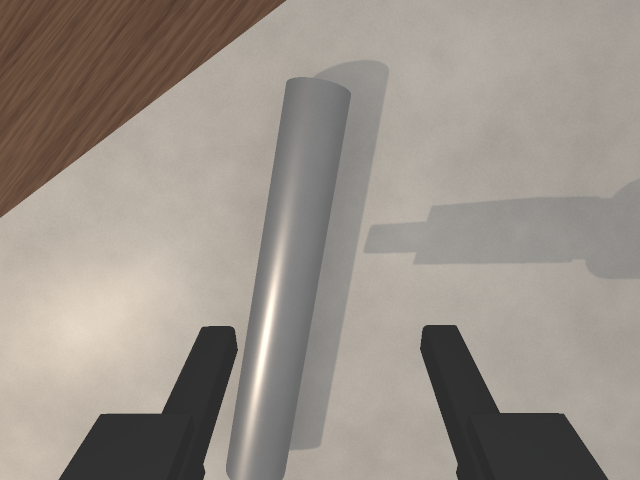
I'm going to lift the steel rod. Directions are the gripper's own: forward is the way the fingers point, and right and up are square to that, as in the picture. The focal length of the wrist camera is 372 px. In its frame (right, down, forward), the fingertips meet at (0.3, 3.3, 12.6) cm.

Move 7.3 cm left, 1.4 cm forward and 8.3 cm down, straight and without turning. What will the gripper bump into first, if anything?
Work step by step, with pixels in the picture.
Path of the gripper's tip: (328, 337) to (174, 457)
Height above the table: 6.7 cm to 2.6 cm
After 9.7 cm, a finger hits the steel rod at (261, 452).
Answer: The steel rod

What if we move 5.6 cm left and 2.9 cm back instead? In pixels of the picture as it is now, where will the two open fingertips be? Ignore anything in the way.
(9, 408) and (234, 408)

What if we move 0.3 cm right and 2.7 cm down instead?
(254, 395) and (421, 395)

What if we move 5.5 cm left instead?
(77, 338) and (258, 337)

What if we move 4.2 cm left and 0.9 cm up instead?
(107, 317) and (293, 316)

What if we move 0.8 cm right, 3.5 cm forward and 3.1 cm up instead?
(268, 215) and (429, 213)

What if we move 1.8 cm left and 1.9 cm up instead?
(175, 292) and (369, 290)

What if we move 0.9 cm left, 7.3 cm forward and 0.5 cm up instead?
(249, 234) and (371, 233)

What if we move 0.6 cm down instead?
(239, 351) and (418, 350)
